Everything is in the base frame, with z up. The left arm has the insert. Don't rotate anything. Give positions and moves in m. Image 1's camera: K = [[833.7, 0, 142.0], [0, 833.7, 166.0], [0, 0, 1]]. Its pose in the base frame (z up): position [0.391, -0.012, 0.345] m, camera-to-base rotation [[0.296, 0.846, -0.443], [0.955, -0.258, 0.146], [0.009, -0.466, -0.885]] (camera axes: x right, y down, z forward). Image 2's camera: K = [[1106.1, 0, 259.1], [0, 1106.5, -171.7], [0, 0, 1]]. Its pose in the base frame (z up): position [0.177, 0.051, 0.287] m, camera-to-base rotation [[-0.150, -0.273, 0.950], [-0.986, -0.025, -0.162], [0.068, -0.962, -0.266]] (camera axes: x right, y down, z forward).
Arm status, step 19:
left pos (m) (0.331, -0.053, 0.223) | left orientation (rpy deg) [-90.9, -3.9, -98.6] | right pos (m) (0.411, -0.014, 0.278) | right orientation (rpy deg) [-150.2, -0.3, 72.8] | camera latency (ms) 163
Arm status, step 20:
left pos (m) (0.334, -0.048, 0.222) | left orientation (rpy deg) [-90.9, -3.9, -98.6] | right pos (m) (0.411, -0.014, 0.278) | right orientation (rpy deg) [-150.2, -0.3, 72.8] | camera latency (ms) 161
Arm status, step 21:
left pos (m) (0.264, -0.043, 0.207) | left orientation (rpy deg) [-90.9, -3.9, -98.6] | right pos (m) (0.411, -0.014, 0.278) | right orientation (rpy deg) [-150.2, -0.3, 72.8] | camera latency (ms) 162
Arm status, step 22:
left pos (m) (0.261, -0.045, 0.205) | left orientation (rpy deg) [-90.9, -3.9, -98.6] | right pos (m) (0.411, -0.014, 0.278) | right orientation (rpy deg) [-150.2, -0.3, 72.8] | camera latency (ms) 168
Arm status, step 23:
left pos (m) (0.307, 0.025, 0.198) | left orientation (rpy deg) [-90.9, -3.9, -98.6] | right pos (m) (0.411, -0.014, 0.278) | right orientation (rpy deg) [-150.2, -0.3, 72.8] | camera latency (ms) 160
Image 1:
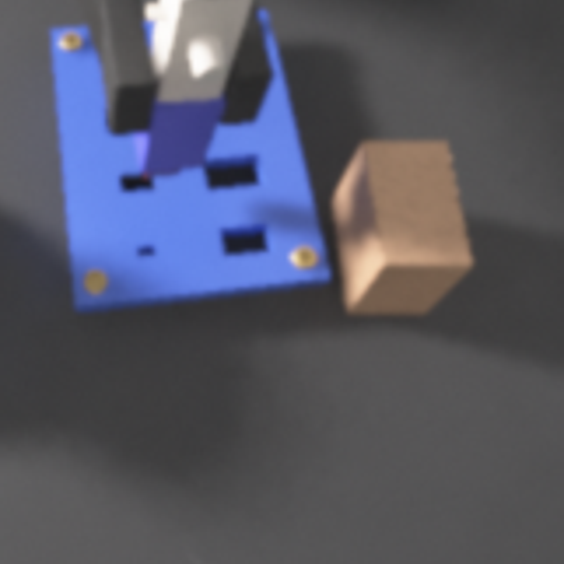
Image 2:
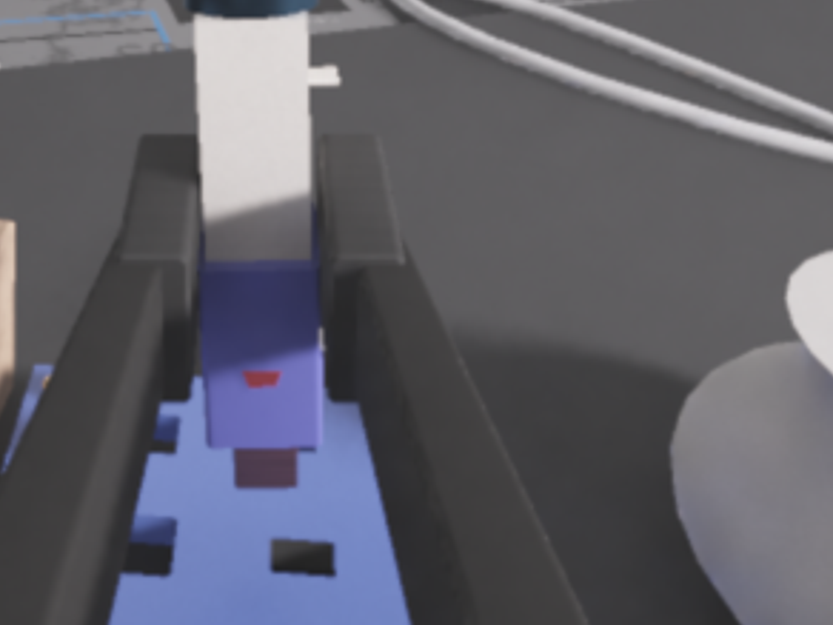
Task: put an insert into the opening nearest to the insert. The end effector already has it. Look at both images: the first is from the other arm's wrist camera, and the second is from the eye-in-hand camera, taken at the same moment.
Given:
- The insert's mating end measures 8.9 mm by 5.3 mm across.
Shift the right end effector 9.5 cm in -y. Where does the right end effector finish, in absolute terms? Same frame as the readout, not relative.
(0.411, -0.109, 0.278)
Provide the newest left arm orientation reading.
[-90.9, -3.9, -98.6]
